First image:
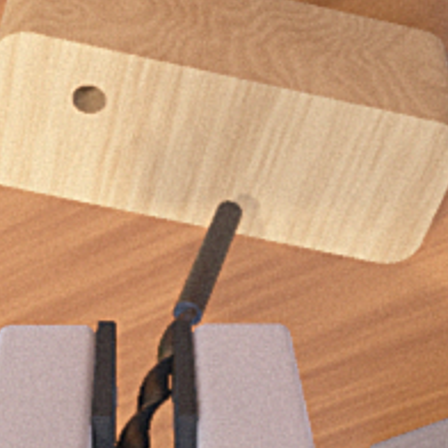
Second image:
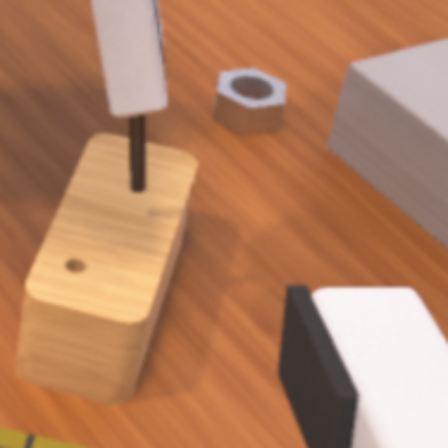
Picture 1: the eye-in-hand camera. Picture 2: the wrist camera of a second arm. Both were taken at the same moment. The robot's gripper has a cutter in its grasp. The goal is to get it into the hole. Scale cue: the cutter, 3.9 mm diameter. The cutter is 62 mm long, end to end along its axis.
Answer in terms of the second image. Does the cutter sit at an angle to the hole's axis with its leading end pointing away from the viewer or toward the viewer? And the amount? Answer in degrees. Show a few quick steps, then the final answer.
If it were straight, the cutter would be seen about 54° from end-on
It's seen about 43° from end-on
Its rear end leans 54 - 43 = 11° toward the viewer, so its leading end points away from the viewer
Answer: Away, 11°
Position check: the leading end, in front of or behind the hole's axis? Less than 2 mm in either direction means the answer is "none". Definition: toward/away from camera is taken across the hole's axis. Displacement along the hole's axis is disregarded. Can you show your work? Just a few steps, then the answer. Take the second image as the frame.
The second image: leading end at (137, 188), hole at (75, 265)
The first image: leading end at (229, 210), hole at (89, 99)
Let g be the gap along the axis, d the offset away from the second image's camera, and s the offset to the right in the second image
s ≈ 11.2 mm
In the second image it looks 20.3 mm out along the axis: 0.78 g + 0.63 d - 0.01 s = 20.3
In the first image it looks 22.9 mm across the axis (right is positive): 1.0 d + 0.07 s = 22.9
Solving: g = 8.3 mm, d = 22.1 mm
Answer: Behind
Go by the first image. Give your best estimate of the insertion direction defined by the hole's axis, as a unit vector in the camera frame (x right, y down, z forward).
[0.05, -0.67, 0.74]
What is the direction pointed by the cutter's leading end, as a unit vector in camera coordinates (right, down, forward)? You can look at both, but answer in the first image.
[0.24, -0.53, 0.81]
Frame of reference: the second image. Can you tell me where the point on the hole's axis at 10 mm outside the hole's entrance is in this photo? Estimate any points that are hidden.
(81, 231)
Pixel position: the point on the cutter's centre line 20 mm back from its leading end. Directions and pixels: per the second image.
(137, 127)
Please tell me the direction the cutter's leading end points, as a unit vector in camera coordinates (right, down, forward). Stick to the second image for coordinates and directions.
[0.10, 0.66, 0.75]
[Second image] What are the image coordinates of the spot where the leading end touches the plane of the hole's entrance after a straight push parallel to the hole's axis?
(132, 216)
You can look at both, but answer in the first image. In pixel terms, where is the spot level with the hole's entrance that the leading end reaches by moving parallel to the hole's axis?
(230, 176)
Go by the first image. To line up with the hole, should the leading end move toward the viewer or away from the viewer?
Toward
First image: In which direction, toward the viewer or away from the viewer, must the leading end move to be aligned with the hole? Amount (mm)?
Toward, 11.7 mm
